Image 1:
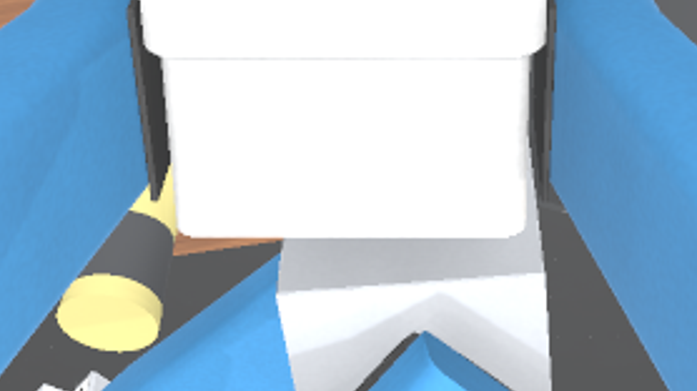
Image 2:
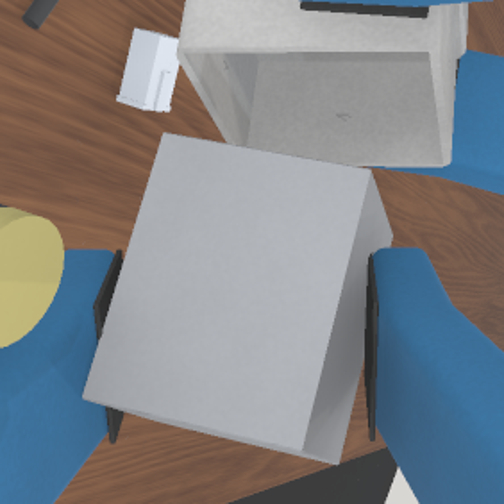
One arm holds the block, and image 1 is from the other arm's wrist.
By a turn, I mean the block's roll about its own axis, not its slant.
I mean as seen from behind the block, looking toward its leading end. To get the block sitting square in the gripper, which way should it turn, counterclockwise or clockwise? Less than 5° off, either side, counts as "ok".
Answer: clockwise
